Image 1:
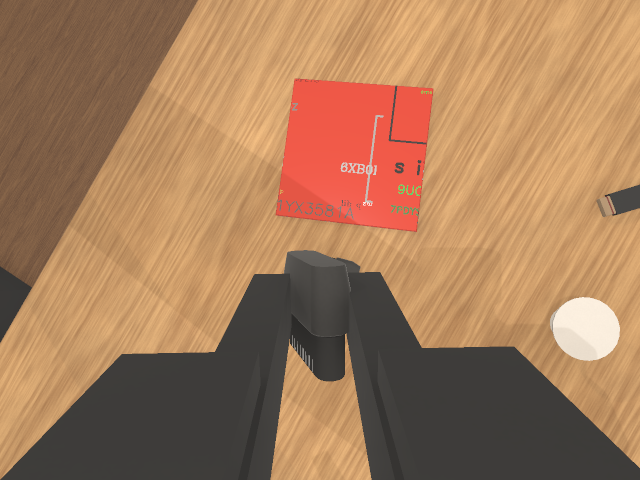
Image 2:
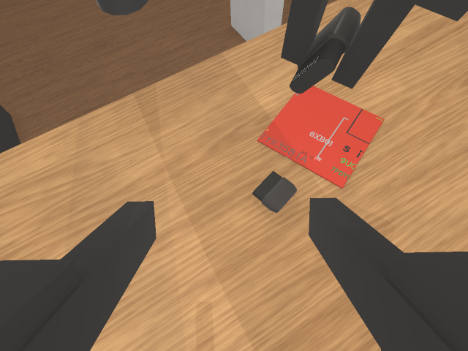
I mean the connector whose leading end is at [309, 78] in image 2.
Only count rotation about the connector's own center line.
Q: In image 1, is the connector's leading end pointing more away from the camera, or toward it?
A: away

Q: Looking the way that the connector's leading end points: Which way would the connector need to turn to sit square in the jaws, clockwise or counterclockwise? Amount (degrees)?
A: clockwise, 19 degrees
